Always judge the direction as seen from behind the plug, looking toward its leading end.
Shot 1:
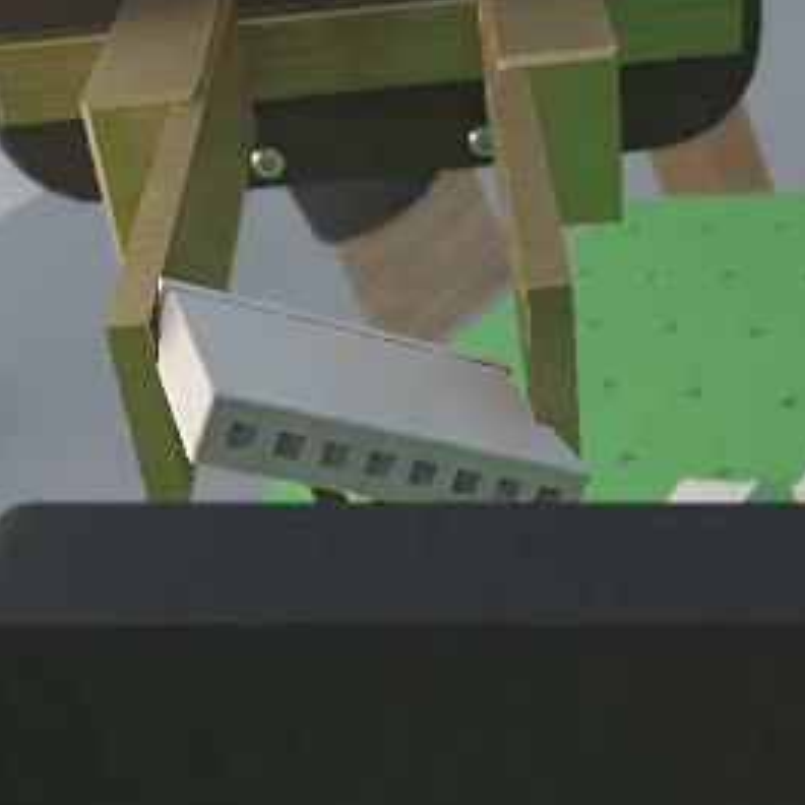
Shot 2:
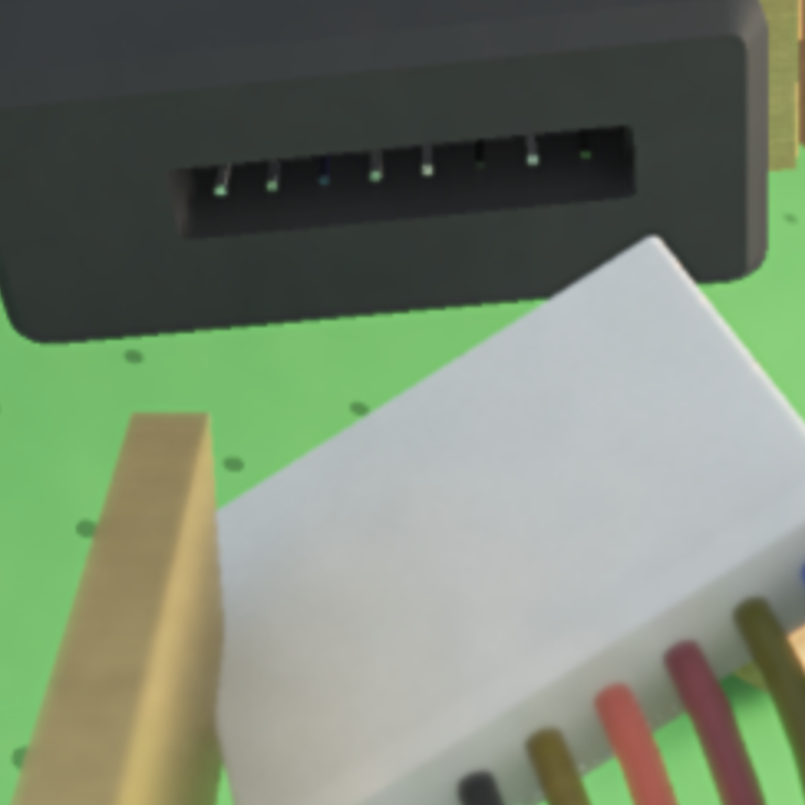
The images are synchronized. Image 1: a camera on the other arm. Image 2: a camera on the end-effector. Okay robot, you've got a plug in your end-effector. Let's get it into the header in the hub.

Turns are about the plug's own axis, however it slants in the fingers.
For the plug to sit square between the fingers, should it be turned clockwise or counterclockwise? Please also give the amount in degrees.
27° clockwise

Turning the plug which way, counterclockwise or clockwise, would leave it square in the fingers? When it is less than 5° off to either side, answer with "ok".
clockwise
